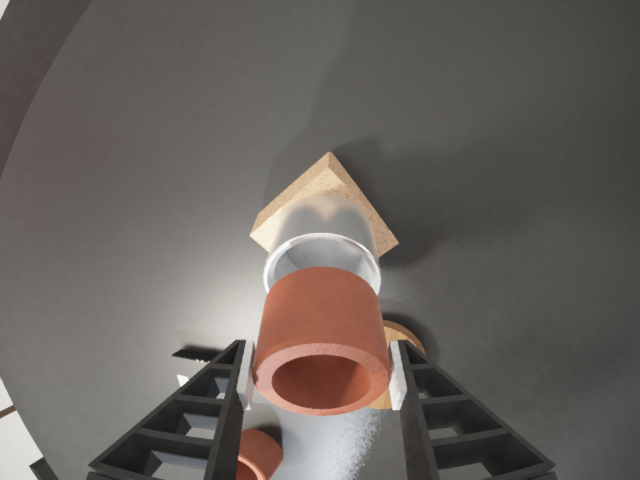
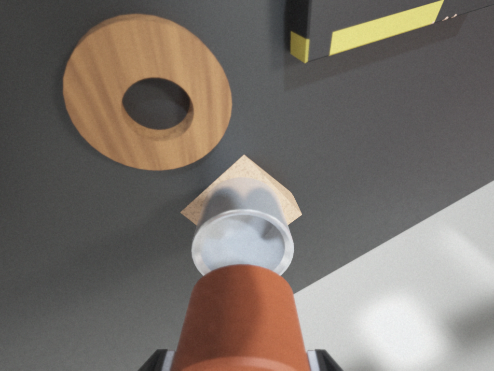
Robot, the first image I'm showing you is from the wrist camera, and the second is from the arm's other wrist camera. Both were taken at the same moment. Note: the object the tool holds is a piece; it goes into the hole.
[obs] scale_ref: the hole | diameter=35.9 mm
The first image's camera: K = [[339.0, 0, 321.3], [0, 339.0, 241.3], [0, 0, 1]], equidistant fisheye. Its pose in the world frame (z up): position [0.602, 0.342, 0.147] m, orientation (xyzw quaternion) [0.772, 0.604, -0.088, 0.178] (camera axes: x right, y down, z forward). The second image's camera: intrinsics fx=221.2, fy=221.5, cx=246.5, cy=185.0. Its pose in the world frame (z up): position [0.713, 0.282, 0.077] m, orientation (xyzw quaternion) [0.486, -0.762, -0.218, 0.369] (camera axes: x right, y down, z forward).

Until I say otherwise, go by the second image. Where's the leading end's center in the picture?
(242, 302)
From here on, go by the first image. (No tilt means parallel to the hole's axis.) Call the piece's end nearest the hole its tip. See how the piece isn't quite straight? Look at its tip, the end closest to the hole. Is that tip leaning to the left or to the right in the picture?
Left
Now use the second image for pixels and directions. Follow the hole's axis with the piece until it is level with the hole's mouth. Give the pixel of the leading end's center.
(241, 261)
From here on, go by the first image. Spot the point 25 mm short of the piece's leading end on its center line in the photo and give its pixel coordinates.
(321, 380)
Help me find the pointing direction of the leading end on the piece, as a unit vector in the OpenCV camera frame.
[0.00, -0.53, 0.85]
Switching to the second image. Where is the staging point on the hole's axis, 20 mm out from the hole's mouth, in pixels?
(243, 296)
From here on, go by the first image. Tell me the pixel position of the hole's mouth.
(322, 284)
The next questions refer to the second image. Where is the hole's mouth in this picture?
(242, 253)
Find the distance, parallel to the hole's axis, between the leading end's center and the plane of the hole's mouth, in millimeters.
18.9 mm
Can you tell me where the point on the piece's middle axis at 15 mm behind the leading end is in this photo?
(241, 350)
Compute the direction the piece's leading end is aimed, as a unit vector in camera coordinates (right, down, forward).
[0.00, -0.43, 0.90]
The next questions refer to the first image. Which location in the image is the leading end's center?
(321, 312)
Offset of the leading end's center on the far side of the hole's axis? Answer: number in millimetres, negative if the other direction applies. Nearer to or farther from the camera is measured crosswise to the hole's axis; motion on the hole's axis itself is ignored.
-4.3
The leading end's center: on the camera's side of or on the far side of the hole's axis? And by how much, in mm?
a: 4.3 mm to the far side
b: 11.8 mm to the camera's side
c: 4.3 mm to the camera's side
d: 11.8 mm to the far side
c
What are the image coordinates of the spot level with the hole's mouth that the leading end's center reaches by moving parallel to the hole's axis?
(323, 275)
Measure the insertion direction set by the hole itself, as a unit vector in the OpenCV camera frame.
[0.03, -0.53, 0.84]
